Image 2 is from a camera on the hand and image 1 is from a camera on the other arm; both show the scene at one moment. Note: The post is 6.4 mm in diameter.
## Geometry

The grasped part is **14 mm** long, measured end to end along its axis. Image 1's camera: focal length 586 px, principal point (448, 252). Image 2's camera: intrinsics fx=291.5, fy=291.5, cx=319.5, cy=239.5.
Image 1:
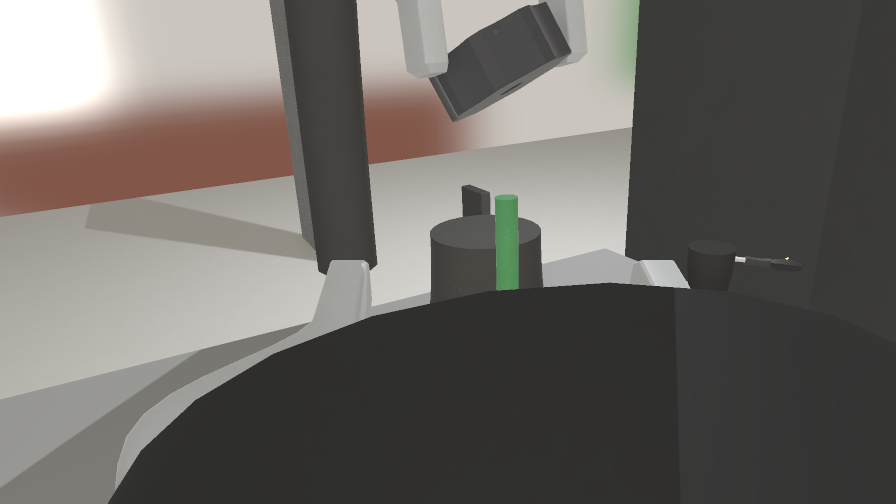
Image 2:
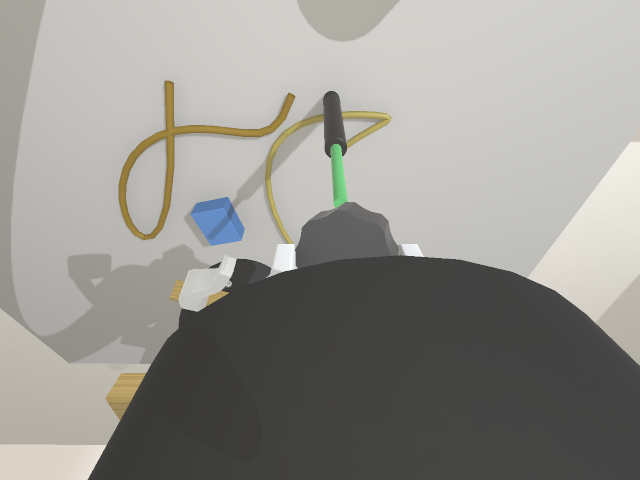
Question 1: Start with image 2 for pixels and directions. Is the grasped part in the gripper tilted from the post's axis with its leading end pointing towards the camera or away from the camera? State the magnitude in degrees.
25° away
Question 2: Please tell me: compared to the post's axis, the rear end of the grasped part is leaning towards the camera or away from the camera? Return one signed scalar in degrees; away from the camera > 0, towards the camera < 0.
-25
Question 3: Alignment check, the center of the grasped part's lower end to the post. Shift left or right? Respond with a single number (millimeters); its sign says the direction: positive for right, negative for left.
-2
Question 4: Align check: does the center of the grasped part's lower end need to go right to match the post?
No
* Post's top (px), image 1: (506, 197)
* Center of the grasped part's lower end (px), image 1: (511, 88)
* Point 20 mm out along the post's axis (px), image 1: (505, 123)
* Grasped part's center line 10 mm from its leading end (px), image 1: (492, 54)
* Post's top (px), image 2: (340, 203)
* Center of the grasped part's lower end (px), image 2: (350, 247)
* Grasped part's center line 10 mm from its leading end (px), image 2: (344, 257)
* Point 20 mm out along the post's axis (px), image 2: (343, 233)
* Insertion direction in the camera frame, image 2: [0.00, -0.67, 0.74]
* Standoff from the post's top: 29 mm
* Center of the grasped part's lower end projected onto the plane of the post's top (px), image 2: (345, 203)
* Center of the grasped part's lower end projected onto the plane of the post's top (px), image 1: (512, 195)
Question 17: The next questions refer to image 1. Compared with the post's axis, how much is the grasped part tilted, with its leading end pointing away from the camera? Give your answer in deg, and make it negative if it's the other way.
-9
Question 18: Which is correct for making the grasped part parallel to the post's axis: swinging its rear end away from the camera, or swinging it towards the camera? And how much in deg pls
9° towards
